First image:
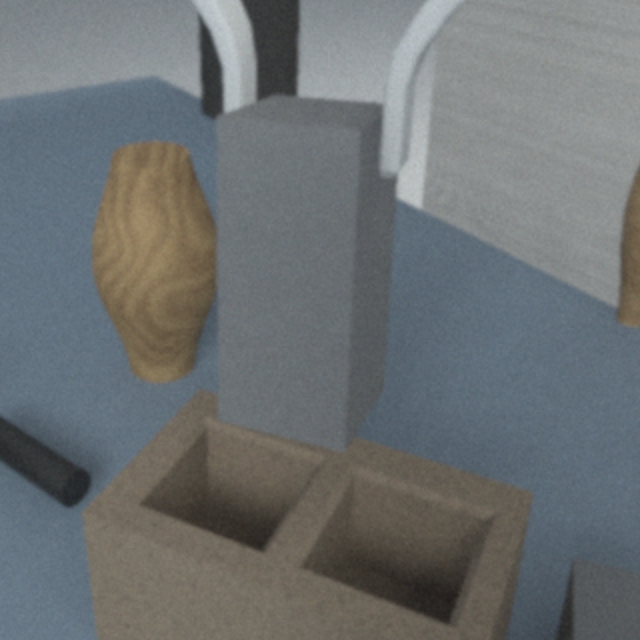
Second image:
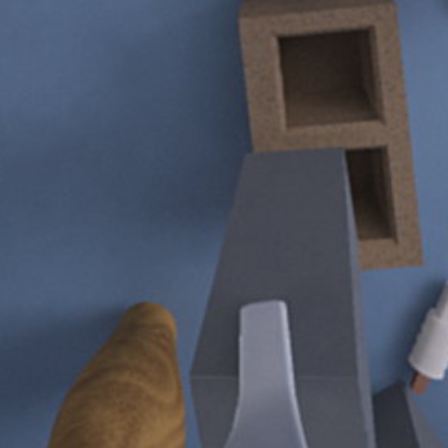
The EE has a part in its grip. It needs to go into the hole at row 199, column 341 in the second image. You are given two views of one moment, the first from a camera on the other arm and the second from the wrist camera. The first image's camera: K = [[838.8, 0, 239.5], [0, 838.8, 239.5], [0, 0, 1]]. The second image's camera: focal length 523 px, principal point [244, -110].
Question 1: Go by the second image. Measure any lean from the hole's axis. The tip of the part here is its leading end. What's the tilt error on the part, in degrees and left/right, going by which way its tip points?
6° right

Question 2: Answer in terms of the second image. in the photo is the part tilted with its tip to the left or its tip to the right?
right

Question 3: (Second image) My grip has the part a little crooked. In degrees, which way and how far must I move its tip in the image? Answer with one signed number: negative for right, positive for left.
6°

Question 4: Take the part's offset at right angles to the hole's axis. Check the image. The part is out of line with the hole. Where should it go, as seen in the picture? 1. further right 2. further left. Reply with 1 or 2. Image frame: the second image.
1

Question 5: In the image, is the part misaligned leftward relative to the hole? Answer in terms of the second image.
Yes

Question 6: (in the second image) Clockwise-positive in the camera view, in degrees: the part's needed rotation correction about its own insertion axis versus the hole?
3°

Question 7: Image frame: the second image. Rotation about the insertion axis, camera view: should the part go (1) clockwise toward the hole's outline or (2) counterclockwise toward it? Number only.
1

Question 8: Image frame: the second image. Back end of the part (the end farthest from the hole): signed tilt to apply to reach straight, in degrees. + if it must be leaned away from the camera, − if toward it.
-2°

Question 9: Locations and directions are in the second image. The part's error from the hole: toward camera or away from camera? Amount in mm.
Toward camera, 12.4 mm.

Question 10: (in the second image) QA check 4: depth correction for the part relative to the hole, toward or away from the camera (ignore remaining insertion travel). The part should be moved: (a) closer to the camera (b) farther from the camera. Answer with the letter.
b
